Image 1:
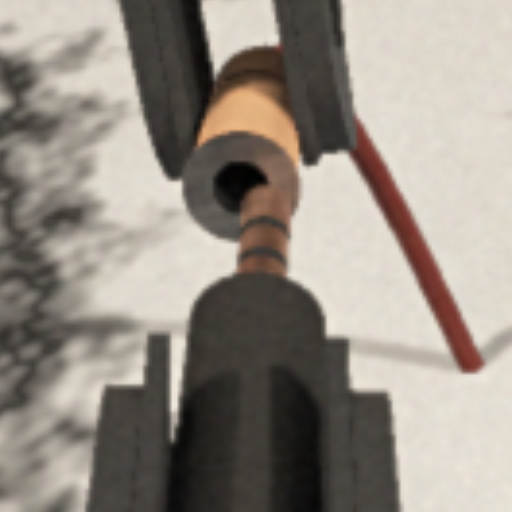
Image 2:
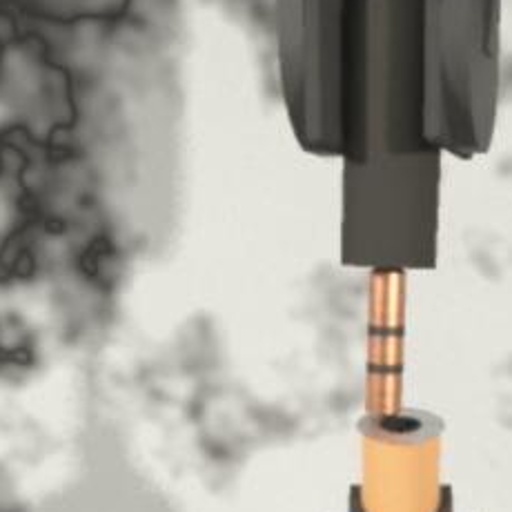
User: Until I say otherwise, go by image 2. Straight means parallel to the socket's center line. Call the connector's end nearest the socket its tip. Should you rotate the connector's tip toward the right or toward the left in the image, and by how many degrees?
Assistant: Toward the right, 2°
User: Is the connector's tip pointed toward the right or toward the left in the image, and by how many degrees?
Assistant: Toward the left, 2°
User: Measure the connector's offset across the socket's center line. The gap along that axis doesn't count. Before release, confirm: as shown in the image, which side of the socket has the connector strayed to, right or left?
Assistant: Left
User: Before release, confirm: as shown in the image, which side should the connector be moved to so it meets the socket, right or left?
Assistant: Right
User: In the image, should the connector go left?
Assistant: No
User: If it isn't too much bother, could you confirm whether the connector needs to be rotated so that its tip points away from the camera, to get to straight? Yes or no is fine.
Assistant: Yes
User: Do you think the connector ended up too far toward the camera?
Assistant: No
